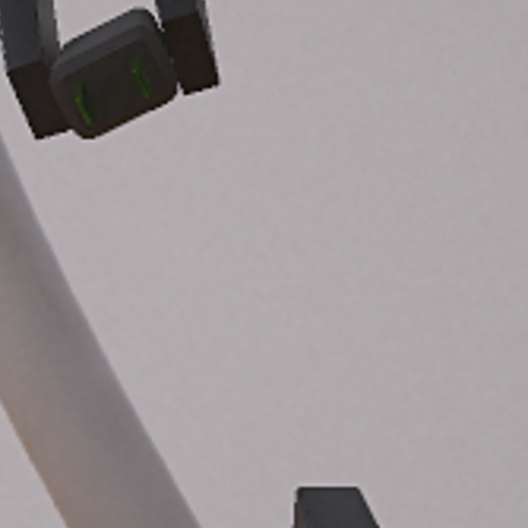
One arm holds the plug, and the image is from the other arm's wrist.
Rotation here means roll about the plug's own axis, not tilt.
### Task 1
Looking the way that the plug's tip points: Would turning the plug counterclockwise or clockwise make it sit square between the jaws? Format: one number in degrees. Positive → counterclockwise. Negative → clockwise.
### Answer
9
